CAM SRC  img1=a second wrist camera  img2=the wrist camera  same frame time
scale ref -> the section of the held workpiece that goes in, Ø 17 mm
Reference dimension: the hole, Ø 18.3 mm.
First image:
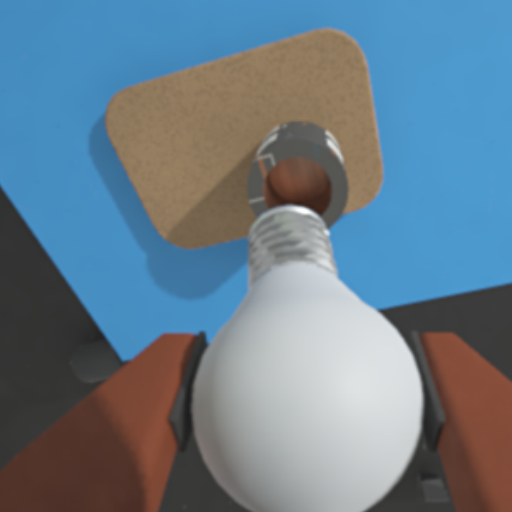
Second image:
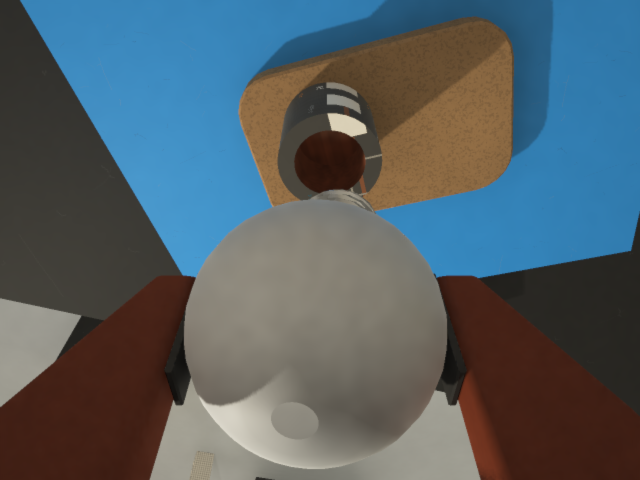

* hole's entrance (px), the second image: [329, 164]
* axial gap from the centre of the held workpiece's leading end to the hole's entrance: 27.5 mm
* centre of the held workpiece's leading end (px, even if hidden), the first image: [288, 237]
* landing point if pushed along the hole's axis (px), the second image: [334, 164]
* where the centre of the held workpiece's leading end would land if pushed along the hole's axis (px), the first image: [292, 191]
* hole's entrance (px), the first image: [297, 192]
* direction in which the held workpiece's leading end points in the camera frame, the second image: [0.12, -0.38, 0.92]
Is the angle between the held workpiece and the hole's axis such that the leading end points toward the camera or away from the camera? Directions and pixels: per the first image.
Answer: toward
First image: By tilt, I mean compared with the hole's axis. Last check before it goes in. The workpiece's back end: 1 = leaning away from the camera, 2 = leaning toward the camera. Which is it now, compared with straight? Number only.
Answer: 1
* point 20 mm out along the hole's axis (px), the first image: [295, 223]
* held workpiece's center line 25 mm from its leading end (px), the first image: [299, 333]
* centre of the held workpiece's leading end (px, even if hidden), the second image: [338, 226]
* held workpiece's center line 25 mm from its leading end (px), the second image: [325, 283]
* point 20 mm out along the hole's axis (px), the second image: [331, 206]
